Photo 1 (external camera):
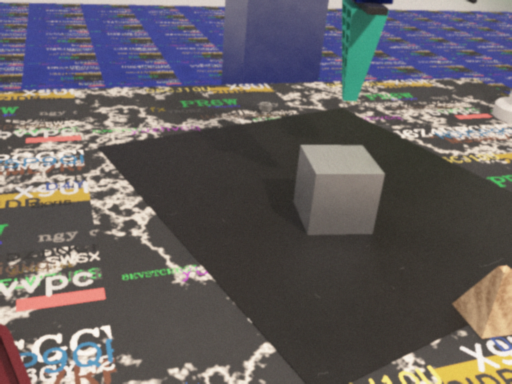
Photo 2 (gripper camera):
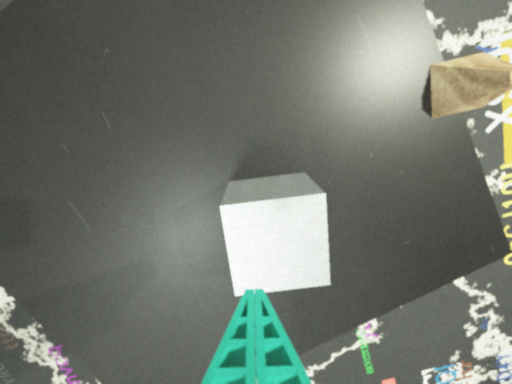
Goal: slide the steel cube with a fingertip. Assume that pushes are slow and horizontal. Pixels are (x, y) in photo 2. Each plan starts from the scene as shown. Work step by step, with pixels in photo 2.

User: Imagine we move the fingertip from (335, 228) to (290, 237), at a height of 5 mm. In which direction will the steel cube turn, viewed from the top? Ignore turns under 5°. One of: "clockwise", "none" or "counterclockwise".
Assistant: Center of mass: (273, 227)
Looking along the push, its line passes 25 mm left of the center of mass.
Pushing on the left turns it clockwise.
Answer: clockwise

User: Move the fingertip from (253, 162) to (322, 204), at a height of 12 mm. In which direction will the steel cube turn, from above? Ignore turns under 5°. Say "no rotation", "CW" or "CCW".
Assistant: Center of mass: (273, 227)
Looking along the push, its line passes 32 mm left of the center of mass.
Pushing on the left turns it clockwise.
Answer: CW

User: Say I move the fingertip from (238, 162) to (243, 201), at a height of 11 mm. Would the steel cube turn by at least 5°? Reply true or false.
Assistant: Center of mass: (273, 227)
Looking along the push, its line passes 21 mm right of the center of mass.
Pushing on the right turns it counterclockwise.
Answer: true

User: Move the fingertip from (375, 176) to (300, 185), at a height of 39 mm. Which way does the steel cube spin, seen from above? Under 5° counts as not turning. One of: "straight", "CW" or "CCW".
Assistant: Center of mass: (273, 227)
Looking along the push, its line passes 32 mm right of the center of mass.
Pushing on the right turns it counterclockwise.
Answer: CCW

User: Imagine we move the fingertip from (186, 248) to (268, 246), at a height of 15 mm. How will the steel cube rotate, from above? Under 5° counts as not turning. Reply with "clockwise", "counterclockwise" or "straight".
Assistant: Center of mass: (273, 227)
Looking along the push, its line passes 26 mm right of the center of mass.
Pushing on the right turns it counterclockwise.
Answer: counterclockwise

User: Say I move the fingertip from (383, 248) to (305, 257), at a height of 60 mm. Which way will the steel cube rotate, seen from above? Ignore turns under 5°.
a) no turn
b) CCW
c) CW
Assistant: Center of mass: (273, 227)
Looking along the push, its line passes 13 mm left of the center of mass.
Pushing on the left turns it clockwise.
Answer: c

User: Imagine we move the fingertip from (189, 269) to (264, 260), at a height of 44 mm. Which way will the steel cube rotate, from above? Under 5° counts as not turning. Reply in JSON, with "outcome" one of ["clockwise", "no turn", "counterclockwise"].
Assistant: Center of mass: (273, 227)
Looking along the push, its line passes 21 mm right of the center of mass.
Pushing on the right turns it counterclockwise.
Answer: {"outcome": "counterclockwise"}

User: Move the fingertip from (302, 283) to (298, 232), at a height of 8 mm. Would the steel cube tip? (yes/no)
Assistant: Center of mass: (273, 227)
The push is 8 mm up, and the edge of the base is 36 mm past the center of mass.
Tipping takes table friction over about 4.5, and most tables have less.
Answer: no
